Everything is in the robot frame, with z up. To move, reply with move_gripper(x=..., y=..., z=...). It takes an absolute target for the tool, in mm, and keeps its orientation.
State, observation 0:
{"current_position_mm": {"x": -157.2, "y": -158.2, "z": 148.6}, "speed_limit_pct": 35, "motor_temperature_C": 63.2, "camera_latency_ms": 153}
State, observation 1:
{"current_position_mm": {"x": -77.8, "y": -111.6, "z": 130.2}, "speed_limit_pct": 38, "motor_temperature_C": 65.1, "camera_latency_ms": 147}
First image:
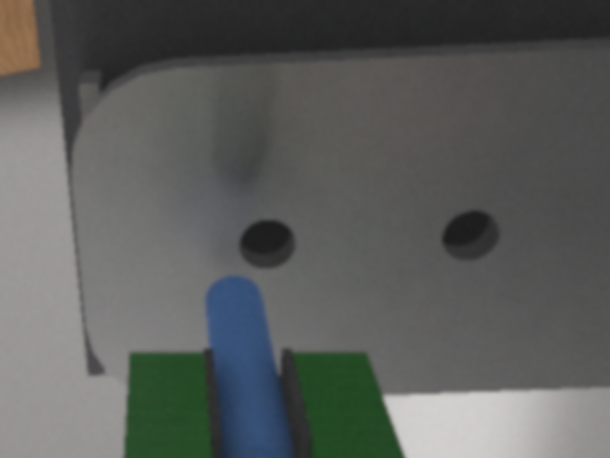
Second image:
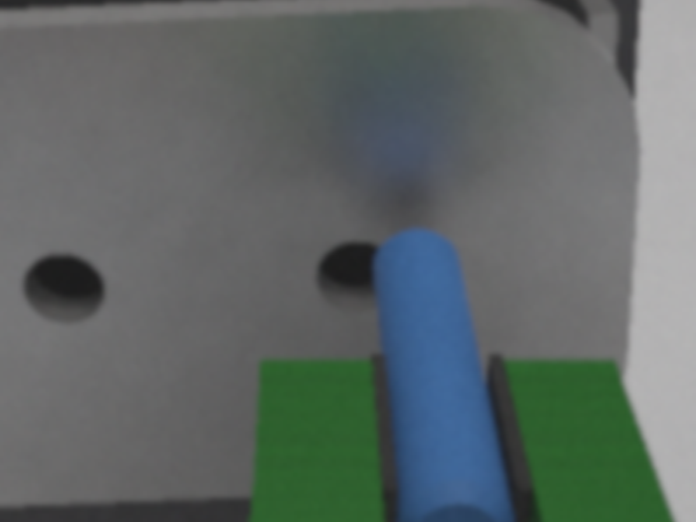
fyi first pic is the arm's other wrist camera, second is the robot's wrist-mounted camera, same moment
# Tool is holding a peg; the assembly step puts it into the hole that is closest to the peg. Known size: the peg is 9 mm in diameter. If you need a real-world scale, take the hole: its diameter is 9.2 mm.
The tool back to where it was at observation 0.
move_gripper(x=-157.2, y=-158.2, z=148.6)
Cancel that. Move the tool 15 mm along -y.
move_gripper(x=-77.8, y=-126.6, z=130.2)
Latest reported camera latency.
147 ms
